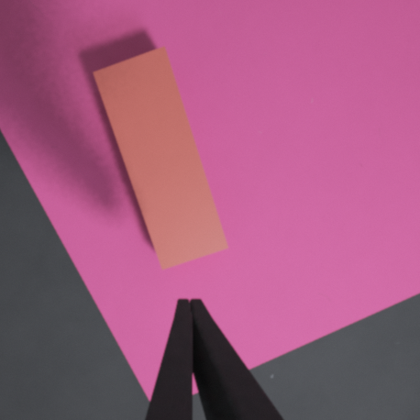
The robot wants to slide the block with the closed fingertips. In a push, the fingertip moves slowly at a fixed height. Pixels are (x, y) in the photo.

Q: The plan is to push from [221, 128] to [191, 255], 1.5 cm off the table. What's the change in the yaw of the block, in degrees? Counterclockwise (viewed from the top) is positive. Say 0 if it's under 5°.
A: -19
